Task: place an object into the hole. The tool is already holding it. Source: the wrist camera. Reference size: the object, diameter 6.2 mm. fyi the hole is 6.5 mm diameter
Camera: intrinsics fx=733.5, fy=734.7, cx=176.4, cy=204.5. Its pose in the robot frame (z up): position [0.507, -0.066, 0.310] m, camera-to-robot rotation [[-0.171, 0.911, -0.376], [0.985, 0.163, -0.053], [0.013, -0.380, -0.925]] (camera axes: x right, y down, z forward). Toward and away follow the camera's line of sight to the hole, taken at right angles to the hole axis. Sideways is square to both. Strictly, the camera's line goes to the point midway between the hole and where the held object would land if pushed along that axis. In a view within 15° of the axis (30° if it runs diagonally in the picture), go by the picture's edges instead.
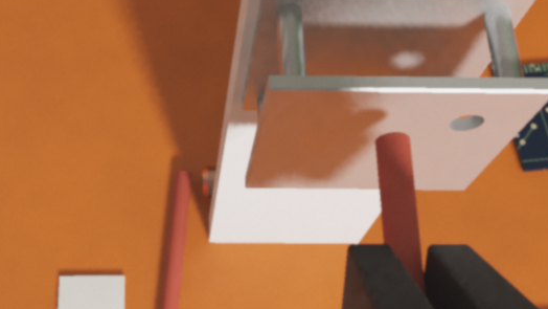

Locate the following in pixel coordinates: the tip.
(392, 137)

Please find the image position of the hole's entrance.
(466, 123)

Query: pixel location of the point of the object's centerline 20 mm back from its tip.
(401, 243)

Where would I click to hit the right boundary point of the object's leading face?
(407, 135)

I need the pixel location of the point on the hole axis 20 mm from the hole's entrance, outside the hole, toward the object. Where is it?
(482, 218)

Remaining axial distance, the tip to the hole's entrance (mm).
7 mm

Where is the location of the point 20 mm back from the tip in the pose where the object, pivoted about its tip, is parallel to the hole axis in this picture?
(404, 240)

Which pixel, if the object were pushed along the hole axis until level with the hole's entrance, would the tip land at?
(388, 106)

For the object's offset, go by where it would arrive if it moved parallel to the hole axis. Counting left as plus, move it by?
-14 mm

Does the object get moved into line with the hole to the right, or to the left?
right

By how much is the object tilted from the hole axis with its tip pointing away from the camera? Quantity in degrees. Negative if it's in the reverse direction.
-5

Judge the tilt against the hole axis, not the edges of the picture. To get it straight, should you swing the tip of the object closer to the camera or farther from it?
farther

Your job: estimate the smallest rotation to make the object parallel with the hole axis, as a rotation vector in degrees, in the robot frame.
[1, -5, 0]

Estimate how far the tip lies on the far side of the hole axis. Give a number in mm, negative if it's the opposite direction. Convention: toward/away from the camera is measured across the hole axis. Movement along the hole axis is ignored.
-12

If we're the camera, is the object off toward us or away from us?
toward us

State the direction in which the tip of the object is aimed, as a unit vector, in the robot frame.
[-0.98, -0.17, 0.09]

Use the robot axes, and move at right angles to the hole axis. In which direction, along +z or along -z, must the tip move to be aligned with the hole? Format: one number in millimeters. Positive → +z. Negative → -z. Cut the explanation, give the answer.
-6

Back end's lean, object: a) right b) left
b

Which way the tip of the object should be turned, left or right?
It should be turned to the left.

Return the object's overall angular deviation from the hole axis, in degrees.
5°
